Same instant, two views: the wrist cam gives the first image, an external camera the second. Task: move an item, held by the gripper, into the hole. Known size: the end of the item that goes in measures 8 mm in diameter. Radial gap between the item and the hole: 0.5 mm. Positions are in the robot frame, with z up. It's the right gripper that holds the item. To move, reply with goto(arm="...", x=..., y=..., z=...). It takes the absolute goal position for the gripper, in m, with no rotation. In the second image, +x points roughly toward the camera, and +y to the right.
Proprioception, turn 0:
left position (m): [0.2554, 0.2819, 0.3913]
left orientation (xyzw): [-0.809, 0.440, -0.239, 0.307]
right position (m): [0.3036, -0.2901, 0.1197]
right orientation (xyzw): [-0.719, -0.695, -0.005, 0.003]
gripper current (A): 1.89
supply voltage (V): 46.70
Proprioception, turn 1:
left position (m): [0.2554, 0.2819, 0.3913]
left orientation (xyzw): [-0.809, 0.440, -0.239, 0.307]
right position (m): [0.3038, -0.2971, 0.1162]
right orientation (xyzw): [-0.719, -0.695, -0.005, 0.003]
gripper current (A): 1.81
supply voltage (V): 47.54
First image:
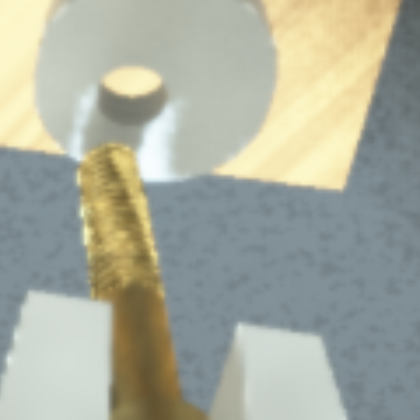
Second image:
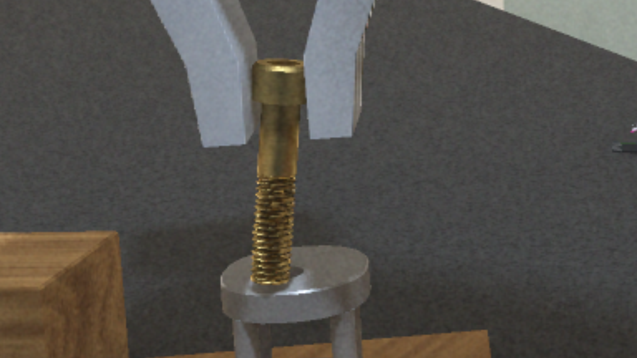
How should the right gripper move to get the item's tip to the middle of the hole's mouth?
goto(arm="right", x=0.2942, y=-0.2958, z=0.1144)
